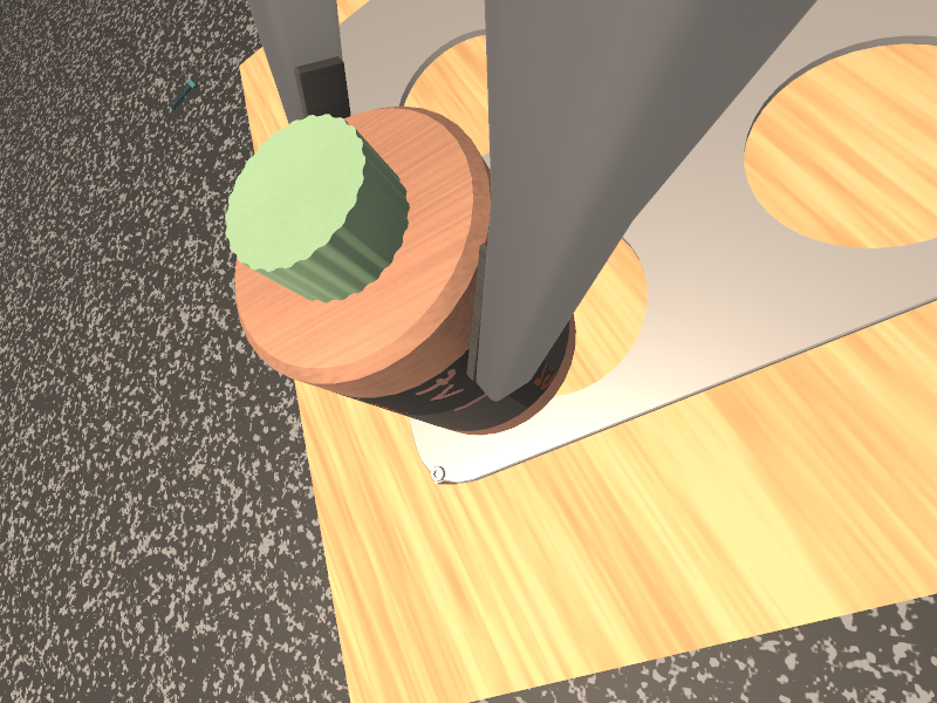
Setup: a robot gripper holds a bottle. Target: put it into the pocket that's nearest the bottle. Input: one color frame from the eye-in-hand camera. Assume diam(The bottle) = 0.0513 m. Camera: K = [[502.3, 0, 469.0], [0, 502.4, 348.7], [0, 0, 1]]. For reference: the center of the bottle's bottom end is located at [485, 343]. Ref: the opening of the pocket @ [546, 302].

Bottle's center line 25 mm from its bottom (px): [446, 312]
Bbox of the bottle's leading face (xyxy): [411, 266, 569, 428]
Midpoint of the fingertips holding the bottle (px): [407, 276]
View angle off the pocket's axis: 26 degrees
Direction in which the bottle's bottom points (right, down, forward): [0.40, 0.28, 0.87]
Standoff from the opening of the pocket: 12.5 mm
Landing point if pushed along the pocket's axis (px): [502, 353]
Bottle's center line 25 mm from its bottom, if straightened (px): [442, 317]

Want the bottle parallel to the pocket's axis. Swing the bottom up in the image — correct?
Yes

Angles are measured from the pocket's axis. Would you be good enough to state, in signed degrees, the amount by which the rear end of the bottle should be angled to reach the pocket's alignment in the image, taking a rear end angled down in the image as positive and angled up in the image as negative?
+3°

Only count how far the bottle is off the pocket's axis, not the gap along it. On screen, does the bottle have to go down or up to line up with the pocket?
Up

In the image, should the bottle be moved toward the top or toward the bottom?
Top

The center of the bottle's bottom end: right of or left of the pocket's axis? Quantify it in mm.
14.4 mm left

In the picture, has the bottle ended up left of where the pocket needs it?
Yes

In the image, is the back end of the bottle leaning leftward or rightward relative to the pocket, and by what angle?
Rightward, 2°
